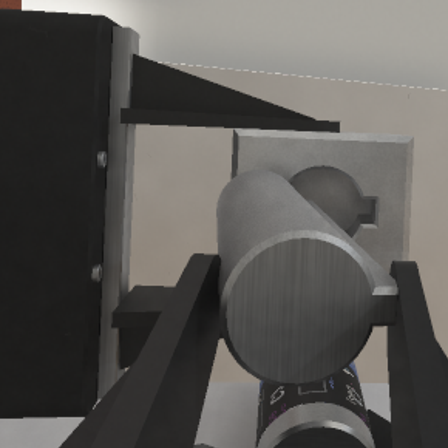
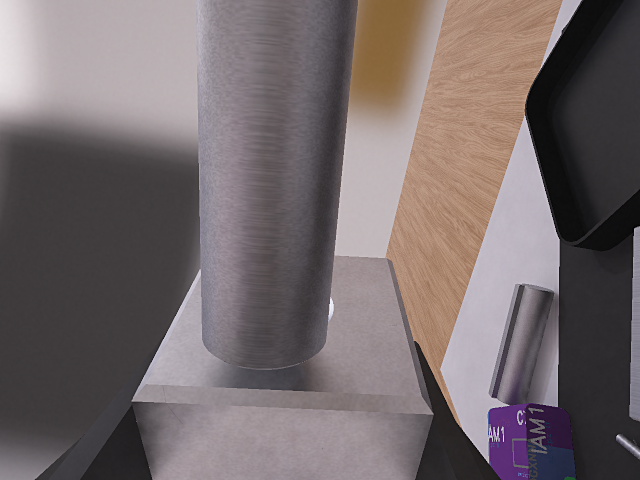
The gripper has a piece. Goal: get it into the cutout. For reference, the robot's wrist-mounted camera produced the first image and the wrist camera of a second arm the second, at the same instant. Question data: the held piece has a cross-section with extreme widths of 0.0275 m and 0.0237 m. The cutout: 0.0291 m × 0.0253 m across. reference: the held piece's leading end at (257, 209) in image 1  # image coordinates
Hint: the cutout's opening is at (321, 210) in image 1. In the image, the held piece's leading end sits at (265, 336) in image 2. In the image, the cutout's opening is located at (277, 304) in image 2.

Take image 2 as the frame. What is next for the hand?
Tilt the piece's tail end 3 degrees left and 11 degrees to the near side, pivoting on its leading end. Move the piece 3 mm right and 18 mm to the far side. Then push it straight in.
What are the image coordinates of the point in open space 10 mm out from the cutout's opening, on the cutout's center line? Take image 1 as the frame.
(320, 214)
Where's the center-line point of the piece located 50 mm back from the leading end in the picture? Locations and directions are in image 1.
(274, 247)
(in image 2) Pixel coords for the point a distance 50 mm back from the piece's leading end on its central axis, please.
(276, 53)
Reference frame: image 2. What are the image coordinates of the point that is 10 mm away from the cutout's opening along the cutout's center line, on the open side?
(277, 269)
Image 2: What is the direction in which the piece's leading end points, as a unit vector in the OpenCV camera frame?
[-0.08, 0.94, 0.32]
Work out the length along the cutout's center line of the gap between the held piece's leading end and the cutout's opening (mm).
6 mm
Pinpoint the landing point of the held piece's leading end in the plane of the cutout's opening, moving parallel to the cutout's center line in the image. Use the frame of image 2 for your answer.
(266, 360)
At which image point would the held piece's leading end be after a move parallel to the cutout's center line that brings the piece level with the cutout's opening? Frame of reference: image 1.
(260, 206)
